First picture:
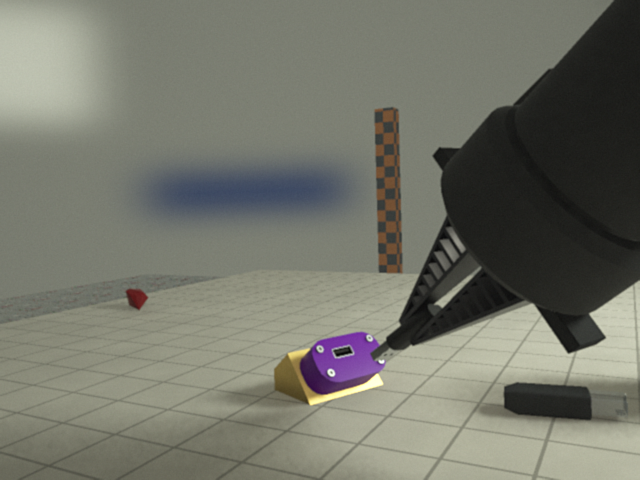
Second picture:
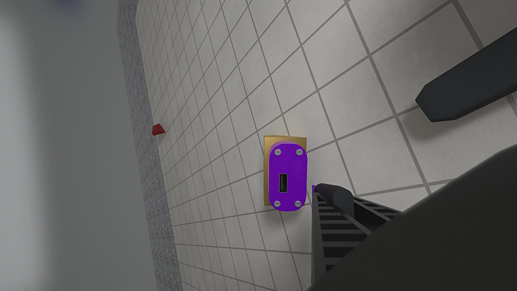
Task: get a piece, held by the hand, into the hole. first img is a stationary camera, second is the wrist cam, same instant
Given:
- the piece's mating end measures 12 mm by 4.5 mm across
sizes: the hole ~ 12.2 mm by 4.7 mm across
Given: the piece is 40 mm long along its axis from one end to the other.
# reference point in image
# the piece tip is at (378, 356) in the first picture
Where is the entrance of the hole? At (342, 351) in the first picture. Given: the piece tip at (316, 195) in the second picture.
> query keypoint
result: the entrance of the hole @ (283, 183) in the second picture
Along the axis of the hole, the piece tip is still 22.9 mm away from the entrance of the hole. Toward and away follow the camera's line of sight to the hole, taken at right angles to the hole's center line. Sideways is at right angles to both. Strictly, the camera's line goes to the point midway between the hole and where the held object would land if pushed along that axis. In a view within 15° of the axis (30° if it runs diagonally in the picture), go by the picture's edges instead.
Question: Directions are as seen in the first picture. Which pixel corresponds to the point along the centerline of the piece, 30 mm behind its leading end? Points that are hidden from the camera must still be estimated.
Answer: (421, 322)
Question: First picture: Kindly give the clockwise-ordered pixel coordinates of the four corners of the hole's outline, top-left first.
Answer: (332, 349), (349, 345), (353, 353), (335, 357)
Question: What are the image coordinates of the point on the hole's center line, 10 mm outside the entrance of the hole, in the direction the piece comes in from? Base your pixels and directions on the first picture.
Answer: (352, 342)
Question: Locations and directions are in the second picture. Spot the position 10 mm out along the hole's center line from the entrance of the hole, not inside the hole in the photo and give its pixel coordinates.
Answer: (285, 188)
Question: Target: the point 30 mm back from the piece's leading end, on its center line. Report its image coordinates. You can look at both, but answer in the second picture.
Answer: (334, 203)
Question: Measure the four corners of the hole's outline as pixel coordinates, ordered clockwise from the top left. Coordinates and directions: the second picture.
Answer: (279, 173), (286, 173), (286, 192), (279, 192)
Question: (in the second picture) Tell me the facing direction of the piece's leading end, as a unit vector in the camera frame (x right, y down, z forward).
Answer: [0.03, 0.12, 0.99]
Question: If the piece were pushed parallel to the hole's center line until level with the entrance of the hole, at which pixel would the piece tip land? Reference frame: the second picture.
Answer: (306, 183)
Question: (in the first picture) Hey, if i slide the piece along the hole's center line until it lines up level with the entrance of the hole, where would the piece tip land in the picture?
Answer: (355, 377)
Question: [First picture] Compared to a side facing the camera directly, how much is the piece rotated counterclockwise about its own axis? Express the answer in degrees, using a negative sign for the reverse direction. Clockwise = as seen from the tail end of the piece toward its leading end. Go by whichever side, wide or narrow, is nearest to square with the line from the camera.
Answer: -18
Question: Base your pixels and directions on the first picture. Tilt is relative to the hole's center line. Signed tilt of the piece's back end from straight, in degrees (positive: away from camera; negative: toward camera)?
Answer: +14°
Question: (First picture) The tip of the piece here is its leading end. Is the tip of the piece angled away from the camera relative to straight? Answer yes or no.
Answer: no
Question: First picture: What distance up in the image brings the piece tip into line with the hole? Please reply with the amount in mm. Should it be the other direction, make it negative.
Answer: 14
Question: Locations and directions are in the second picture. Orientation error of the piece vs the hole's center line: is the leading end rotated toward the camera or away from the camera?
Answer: Away
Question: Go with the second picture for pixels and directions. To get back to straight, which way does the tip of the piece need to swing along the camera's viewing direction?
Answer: Toward the camera
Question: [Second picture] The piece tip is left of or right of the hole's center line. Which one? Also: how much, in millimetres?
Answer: Right, 13 mm
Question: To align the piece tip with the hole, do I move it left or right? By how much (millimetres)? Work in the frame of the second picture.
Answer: Left, 13 mm
